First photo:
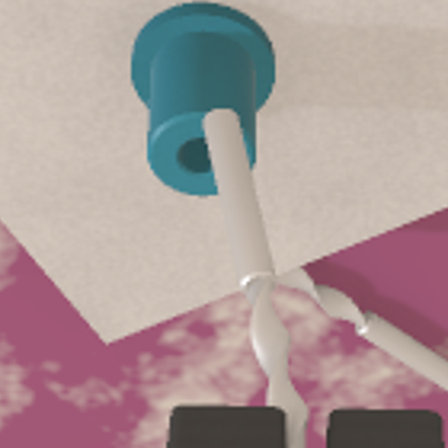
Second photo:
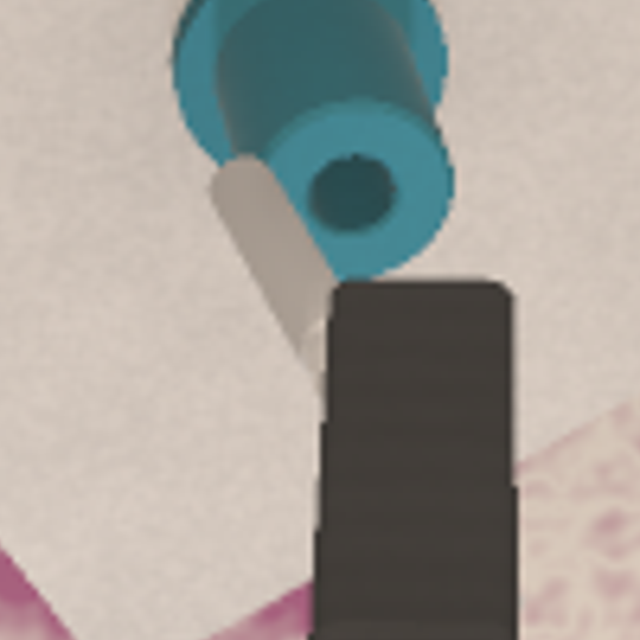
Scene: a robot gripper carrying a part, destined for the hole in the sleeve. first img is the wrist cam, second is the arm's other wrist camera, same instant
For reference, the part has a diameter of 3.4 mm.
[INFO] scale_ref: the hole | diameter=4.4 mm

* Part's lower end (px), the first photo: [220, 119]
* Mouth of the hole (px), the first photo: [201, 157]
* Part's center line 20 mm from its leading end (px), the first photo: [254, 269]
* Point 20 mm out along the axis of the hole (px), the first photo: [199, 298]
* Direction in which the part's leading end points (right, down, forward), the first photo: [-0.23, -0.73, 0.64]
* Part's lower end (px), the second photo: [241, 186]
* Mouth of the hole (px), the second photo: [353, 195]
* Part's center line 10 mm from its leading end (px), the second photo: [282, 257]
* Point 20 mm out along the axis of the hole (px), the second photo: [422, 404]
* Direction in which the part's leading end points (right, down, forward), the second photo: [-0.31, -0.36, 0.88]
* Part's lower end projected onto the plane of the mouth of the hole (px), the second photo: [237, 173]
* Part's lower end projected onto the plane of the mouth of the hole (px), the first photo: [220, 110]
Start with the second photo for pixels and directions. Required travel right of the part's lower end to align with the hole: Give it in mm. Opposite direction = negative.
5.2
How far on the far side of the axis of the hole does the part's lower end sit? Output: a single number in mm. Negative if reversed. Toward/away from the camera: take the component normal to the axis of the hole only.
-3.2
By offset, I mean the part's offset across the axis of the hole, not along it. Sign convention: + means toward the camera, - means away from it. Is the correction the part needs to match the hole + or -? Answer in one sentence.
The correction is -.
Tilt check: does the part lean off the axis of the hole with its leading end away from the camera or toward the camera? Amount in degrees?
Away, 8.0°
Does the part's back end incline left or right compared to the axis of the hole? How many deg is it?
Right, 5.5°
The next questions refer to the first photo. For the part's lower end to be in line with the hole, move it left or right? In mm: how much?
Left, 1.7 mm
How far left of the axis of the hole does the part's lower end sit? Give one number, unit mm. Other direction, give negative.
-1.7
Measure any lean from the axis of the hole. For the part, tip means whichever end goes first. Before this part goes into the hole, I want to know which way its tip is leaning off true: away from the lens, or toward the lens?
Toward the lens
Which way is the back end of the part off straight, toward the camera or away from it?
Away from the camera, by 3.3°.
